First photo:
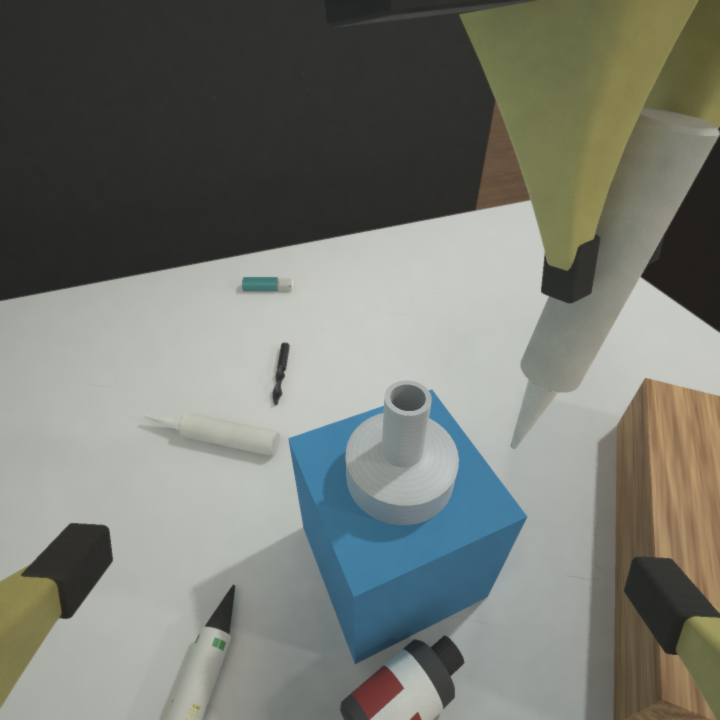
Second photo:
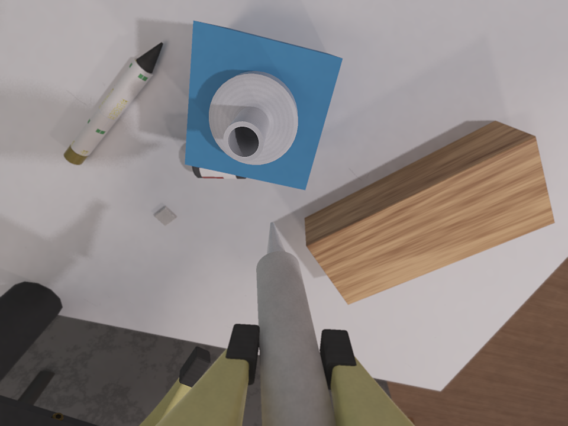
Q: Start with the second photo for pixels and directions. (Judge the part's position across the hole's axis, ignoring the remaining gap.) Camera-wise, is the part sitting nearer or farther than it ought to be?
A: farther

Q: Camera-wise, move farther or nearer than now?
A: Nearer

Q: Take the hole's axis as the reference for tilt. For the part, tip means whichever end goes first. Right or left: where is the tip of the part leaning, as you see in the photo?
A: left

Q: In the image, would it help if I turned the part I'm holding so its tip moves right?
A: Yes

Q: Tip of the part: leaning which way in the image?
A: Left

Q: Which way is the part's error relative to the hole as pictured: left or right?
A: Right

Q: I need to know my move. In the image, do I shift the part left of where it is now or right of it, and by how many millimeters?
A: Left of it, 22.6 mm
